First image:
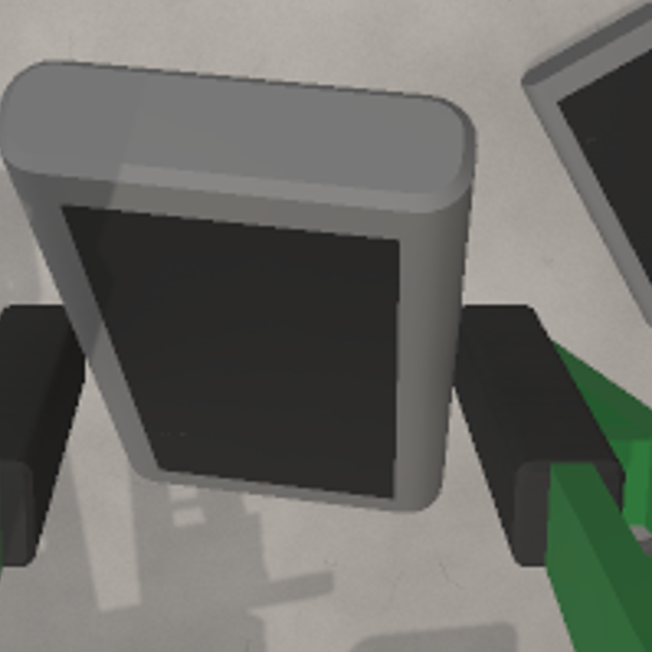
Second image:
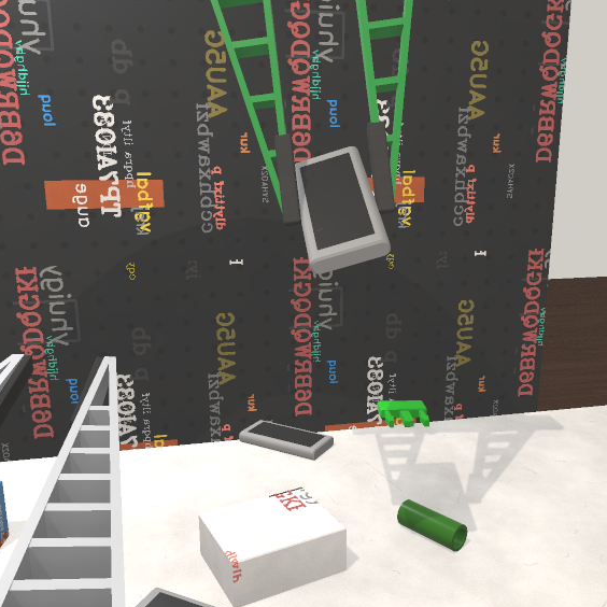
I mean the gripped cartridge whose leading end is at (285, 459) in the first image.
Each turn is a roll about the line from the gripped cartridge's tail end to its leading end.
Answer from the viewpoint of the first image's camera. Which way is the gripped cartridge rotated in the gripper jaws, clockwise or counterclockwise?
Clockwise
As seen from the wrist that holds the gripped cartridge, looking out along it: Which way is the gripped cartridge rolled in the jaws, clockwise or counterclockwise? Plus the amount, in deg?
8.8° clockwise
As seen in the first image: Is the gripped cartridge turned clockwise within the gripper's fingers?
Yes
